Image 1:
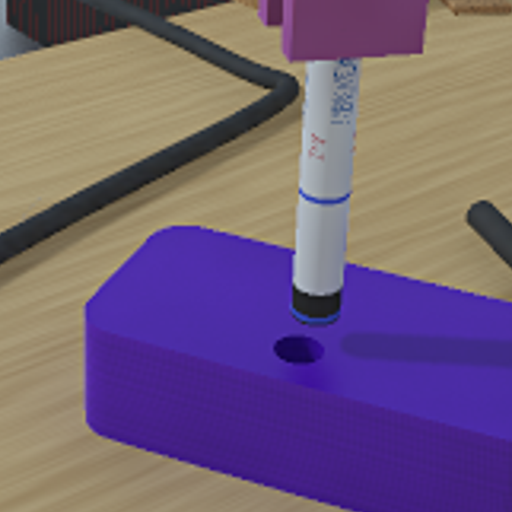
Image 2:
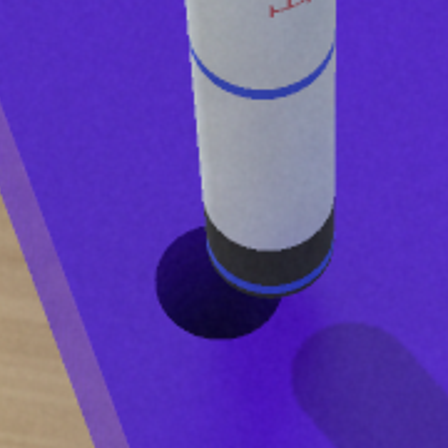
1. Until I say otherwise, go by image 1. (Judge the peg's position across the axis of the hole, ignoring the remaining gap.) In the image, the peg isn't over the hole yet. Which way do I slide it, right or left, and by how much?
Left, 2.4 mm
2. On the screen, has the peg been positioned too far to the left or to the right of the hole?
It has been positioned too far to the right.
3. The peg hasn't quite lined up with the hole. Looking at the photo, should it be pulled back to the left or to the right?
It should be pulled back to the left.
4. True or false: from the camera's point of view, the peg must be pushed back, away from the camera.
False
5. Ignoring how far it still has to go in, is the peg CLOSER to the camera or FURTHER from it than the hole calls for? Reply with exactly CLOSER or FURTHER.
FURTHER
